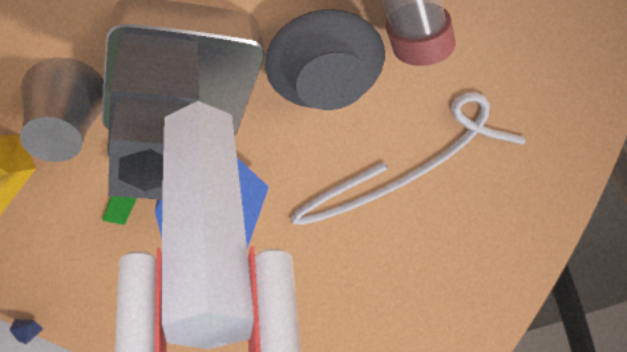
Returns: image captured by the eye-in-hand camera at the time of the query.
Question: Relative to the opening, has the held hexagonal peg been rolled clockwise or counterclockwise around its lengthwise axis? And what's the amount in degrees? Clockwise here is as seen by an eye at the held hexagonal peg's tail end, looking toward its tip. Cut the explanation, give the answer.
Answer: counterclockwise, 12°

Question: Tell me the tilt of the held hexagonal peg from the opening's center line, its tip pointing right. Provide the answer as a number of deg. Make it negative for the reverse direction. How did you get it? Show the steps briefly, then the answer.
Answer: Tip at [198, 129]
50 mm back along its center line: [207, 307]
If it were straight, that would be at [203, 309]
The difference has a component of 3.0 px right
At about 5.06 px/mm, that's 3.0 / 5.06 = 0.6 mm
Its tail end leans asin(0.6 / 50) = 1° that way, so its tip points left
So: -1

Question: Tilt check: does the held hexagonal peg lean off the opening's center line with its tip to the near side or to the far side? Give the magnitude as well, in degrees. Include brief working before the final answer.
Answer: Tip at [198, 129]
50 mm back along its center line: [207, 307]
If it were straight, that would be at [203, 309]
The difference has a component of 2.0 px to the near side
At about 2.05 px/mm, that's 2.0 / 2.05 = 1.0 mm
Its tail end leans asin(1.0 / 50) = 1° that way, so its tip points to the far side
So: far side, 1°

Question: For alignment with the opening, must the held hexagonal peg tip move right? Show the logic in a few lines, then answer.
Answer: Tip at [198, 129], opening at [146, 172]
Gap along the axis ≈ 3.5 mm
Pushed straight in, it lands at [198, 120]
Its miss has a component of 49.8 px right
Scale that way ≈ 3.56 px/mm
Offset = 49.8 / 3.56 = 14.0 mm
So: no

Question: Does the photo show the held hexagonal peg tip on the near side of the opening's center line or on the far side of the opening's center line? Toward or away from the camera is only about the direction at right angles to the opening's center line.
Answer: near side

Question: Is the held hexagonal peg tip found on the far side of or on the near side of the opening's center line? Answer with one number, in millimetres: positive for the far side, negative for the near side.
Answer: -21.9

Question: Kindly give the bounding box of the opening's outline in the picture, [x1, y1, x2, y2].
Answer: [117, 151, 177, 191]

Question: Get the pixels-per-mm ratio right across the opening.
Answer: 3.3

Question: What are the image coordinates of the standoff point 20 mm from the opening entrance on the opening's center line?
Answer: [143, 228]

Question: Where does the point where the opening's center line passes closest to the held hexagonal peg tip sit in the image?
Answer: [146, 181]
